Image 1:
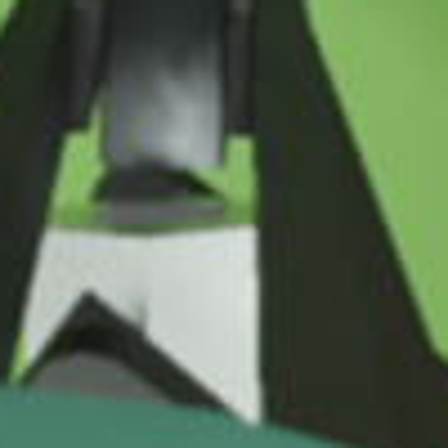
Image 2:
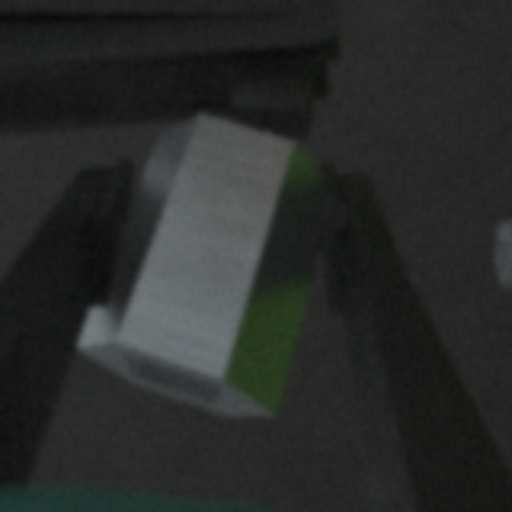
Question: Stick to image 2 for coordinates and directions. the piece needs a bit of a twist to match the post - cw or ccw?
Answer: cw
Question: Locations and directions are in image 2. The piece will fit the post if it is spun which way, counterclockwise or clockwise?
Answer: clockwise
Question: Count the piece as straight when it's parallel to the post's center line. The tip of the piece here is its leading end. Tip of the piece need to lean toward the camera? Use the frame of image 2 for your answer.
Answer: Yes
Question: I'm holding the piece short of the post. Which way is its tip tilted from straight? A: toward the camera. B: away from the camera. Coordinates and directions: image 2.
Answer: B
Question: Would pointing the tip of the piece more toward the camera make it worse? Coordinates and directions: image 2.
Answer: No
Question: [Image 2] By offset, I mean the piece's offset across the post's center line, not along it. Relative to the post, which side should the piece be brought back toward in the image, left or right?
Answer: Right
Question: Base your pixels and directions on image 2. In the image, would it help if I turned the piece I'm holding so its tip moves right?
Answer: No
